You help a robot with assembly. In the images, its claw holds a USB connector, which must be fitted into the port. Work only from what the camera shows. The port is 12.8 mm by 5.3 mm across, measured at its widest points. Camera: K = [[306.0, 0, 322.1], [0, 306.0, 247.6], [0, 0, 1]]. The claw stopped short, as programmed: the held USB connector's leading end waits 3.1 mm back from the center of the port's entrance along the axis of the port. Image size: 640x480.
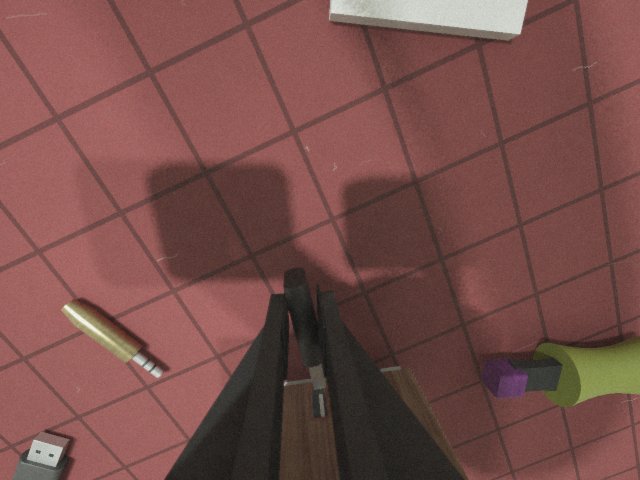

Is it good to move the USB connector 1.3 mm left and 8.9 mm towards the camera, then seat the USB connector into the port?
Not yet. Tilt the USB connector's tail end 6° right, pivoting on its leading end. Then make that move, and push it straight in.
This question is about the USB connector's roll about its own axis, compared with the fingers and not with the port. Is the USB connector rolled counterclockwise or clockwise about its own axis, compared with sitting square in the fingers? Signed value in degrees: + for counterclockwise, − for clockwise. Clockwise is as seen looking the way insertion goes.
0
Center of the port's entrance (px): [318, 402]
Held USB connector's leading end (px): [319, 377]
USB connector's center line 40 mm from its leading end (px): [295, 283]
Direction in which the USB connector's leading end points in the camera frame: [0.20, 0.93, 0.30]
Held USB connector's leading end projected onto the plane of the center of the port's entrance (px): [320, 384]
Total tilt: 6°
